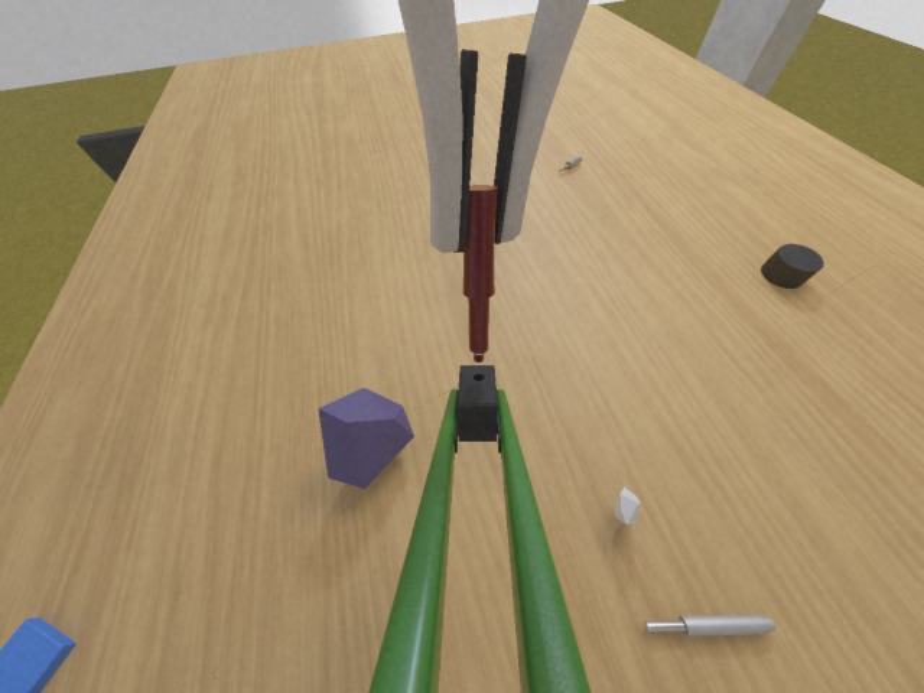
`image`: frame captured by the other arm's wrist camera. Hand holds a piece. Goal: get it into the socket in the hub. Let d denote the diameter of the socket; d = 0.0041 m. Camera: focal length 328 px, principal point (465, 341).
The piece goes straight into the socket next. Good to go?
Yes. It's lined up and straight, so guide it straight in.
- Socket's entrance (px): (478, 377)
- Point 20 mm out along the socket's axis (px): (478, 328)
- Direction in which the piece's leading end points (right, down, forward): [0.02, 0.84, 0.54]
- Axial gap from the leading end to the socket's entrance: 7.6 mm
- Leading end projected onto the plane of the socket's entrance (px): (478, 377)
